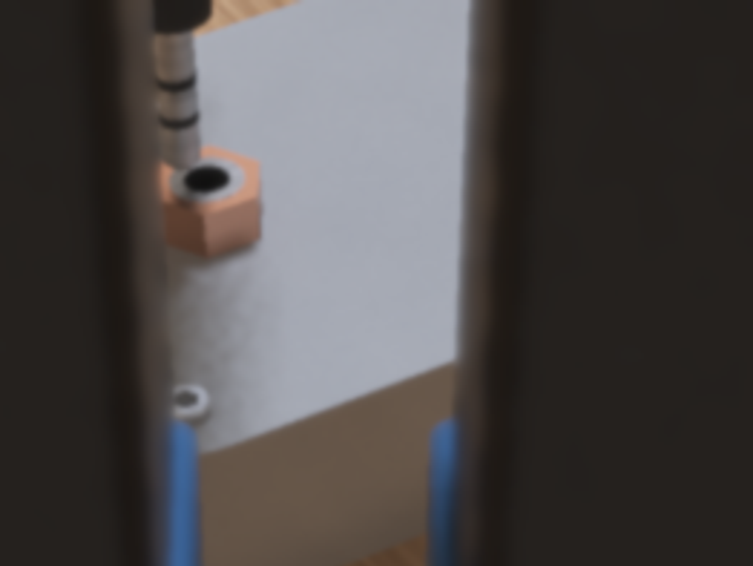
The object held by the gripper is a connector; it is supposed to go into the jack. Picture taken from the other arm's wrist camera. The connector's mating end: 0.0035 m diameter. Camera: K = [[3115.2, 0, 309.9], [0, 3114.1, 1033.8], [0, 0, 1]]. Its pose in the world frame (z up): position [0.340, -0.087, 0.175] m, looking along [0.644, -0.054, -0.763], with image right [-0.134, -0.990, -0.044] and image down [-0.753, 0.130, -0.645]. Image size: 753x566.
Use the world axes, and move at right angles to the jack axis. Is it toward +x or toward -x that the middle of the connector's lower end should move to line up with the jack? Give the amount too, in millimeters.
-x, 0.4 mm
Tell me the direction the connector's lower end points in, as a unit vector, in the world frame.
[-0.01, 0.01, -1.00]
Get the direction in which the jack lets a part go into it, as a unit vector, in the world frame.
[0.00, 0.00, -1.00]
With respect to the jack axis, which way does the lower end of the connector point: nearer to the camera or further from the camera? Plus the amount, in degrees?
0°
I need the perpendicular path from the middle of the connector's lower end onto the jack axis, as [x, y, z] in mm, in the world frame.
[-0.4, -2.0, 0.0]
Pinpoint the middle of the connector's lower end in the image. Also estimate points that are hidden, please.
(181, 162)
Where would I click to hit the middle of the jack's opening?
(206, 179)
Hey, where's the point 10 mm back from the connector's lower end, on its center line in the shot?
(173, 55)
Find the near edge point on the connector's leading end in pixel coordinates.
(182, 170)
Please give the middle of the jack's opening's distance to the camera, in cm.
27.2 cm
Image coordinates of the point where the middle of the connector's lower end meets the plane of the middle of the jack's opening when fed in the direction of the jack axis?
(182, 179)
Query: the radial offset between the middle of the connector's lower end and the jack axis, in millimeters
2.0 mm
